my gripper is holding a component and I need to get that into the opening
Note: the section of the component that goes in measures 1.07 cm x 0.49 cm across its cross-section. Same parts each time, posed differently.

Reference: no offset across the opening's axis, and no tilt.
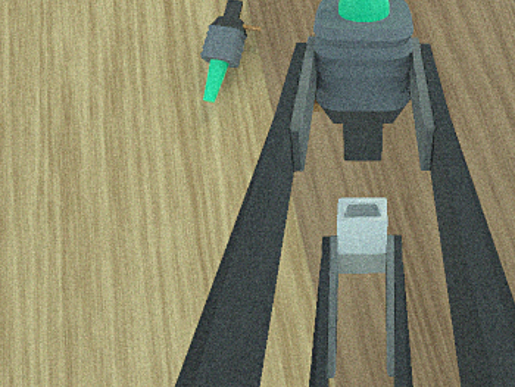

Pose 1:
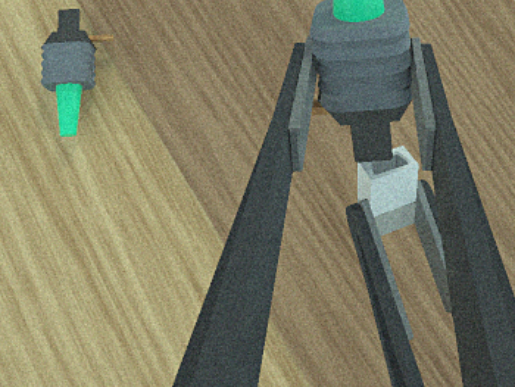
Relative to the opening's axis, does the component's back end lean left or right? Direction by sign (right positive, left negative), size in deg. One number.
-5
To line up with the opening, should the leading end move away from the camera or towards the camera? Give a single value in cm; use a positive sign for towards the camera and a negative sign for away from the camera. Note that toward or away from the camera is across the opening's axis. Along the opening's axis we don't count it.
0.0

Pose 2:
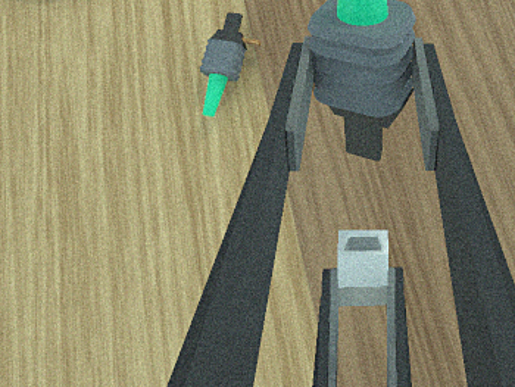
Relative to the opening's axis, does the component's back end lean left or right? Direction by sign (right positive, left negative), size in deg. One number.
-1
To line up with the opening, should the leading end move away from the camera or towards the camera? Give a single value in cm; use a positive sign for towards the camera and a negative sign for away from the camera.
0.8

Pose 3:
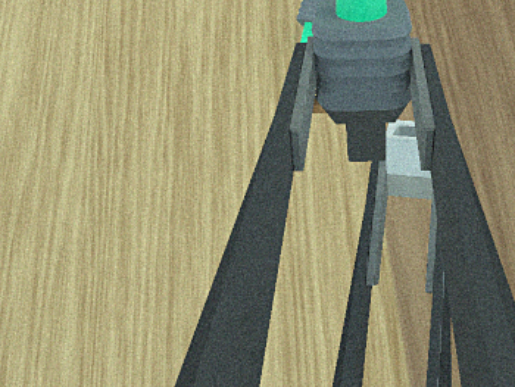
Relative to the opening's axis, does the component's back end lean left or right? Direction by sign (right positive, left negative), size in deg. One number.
2
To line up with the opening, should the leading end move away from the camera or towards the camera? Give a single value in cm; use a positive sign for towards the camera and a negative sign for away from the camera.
-1.3

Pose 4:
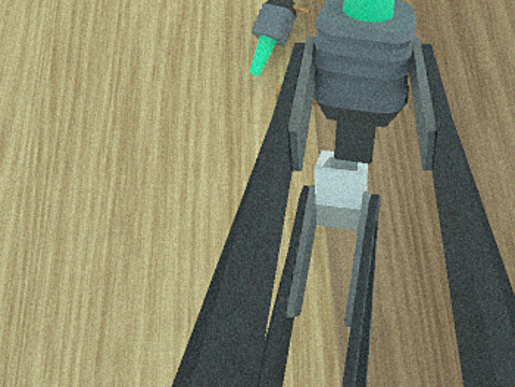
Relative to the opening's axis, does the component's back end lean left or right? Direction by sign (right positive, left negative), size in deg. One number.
4
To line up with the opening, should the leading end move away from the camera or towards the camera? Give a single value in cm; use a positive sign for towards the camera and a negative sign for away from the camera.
-1.1

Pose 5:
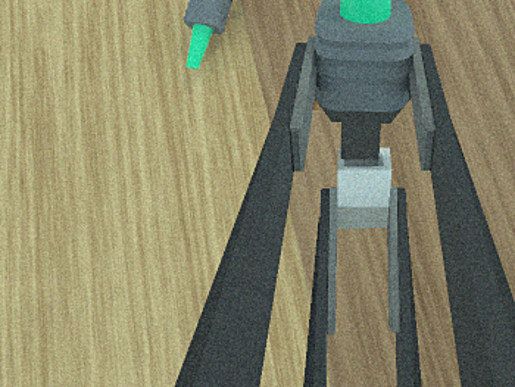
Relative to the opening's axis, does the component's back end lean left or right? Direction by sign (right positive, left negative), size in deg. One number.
0
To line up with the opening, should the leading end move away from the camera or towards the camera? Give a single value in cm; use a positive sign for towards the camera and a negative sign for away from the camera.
0.0
